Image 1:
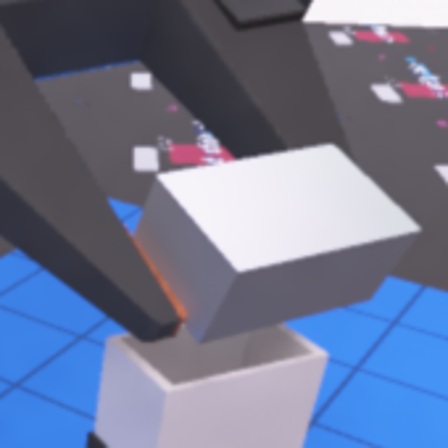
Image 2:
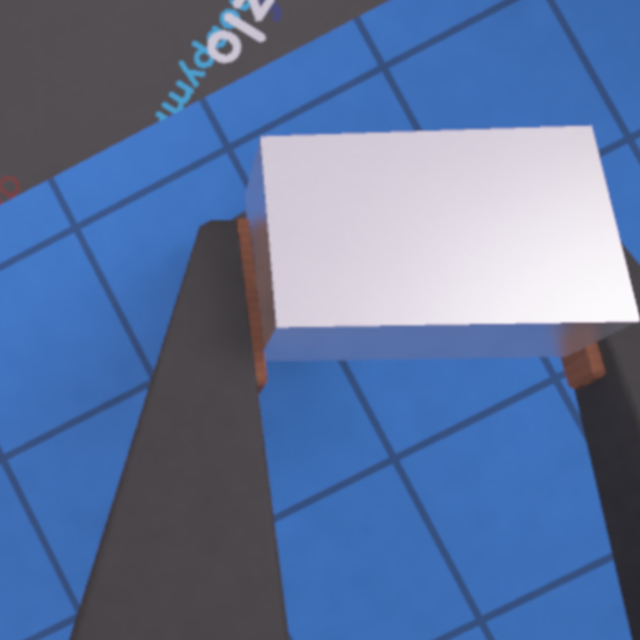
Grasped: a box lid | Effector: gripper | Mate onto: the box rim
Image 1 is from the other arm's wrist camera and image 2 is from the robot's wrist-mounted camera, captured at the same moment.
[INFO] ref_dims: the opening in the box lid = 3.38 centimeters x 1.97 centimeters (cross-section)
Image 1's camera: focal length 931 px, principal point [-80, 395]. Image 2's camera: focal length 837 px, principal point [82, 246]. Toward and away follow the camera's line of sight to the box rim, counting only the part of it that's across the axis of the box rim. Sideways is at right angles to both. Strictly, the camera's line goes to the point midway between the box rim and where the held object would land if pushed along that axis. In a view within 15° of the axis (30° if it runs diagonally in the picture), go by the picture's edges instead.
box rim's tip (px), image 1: [216, 345]
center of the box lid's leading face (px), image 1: [248, 276]
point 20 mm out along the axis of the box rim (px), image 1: [237, 240]
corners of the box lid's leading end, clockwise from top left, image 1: [125, 251], [290, 217], [370, 301], [197, 346]
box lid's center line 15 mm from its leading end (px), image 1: [285, 209]
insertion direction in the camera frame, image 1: [0.00, 0.83, 0.55]
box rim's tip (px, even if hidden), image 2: [410, 261]
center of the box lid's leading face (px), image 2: [396, 272]
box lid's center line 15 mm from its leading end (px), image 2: [435, 228]
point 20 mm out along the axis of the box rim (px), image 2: [466, 258]
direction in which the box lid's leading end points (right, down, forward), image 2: [0.07, 0.35, 0.93]
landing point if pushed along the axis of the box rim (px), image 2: [371, 272]
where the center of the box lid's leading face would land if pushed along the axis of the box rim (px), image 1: [235, 335]
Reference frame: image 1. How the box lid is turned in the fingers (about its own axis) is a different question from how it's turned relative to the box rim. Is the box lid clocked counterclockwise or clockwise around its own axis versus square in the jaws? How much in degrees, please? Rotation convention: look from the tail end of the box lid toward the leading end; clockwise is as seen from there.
clockwise, 1 deg
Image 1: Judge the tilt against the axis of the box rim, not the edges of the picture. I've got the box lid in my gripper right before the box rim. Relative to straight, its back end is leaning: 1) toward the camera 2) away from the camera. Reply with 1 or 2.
1
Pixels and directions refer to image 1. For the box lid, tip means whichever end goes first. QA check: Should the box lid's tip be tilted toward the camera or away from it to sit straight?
The tip should be tilted 13° toward the camera.
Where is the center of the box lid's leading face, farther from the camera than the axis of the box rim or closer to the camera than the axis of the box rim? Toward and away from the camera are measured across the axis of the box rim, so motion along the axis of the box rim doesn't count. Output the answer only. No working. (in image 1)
farther
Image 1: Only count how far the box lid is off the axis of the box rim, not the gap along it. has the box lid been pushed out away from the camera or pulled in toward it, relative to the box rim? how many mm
pushed out away from the camera, 5 mm
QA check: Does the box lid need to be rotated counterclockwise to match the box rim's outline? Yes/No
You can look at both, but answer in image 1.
No
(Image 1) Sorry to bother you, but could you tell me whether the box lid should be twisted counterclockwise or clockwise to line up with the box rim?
Clockwise
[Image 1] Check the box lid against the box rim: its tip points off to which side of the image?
Left
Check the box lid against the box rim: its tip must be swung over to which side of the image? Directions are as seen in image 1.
Right
